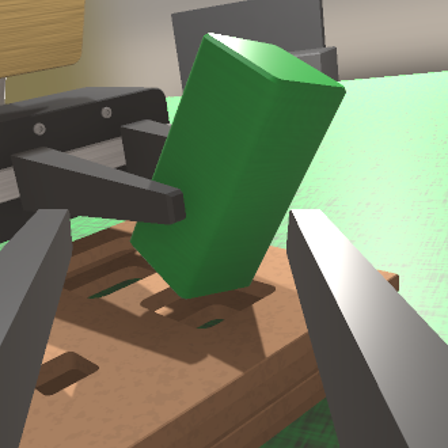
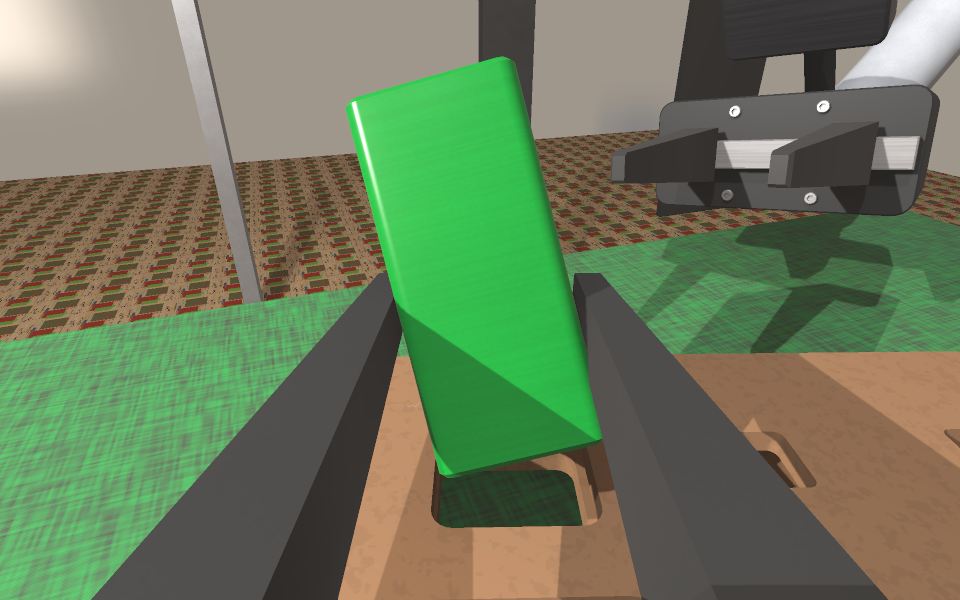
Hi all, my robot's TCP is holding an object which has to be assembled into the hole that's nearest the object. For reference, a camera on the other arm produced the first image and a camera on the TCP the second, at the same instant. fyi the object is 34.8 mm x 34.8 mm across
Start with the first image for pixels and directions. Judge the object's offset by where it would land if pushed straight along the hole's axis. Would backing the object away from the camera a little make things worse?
Yes

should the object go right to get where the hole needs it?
yes

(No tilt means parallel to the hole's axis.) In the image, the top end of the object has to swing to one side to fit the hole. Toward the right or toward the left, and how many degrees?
Toward the left, 27.7°

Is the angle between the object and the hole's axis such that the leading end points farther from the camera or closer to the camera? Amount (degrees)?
13.2 deg farther

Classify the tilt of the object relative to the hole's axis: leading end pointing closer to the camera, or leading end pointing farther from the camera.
Farther
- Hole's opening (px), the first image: (206, 296)
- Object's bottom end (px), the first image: (189, 264)
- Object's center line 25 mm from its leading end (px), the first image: (214, 206)
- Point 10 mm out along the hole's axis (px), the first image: (203, 270)
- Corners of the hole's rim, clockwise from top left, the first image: (134, 303), (209, 267), (281, 287), (203, 331)
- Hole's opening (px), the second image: (512, 461)
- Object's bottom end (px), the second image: (523, 438)
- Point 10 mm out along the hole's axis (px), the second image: (513, 430)
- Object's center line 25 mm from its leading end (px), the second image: (496, 331)
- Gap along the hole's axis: 12.0 mm
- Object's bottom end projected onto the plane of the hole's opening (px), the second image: (521, 476)
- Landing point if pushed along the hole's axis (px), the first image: (194, 294)

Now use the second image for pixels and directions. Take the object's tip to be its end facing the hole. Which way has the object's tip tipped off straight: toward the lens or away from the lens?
Toward the lens, by 26.0°.
